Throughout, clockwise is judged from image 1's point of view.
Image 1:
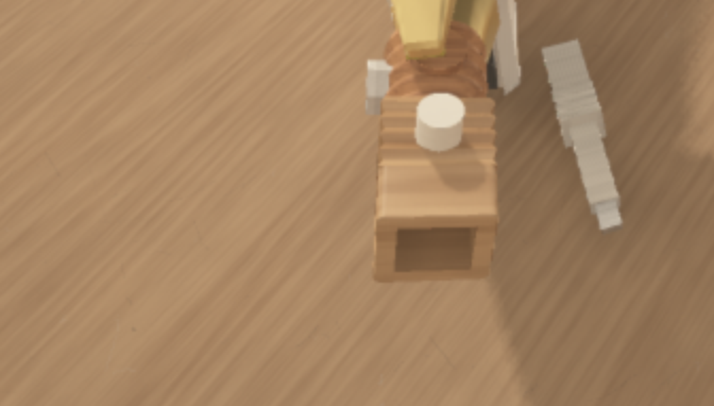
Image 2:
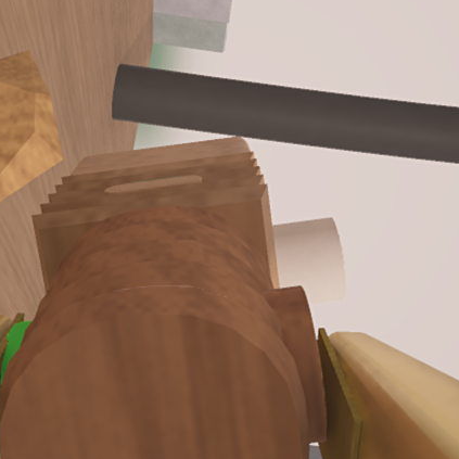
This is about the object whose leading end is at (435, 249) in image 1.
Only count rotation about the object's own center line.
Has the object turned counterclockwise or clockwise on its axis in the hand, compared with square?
clockwise
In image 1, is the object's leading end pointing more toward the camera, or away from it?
toward
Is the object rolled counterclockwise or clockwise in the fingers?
clockwise
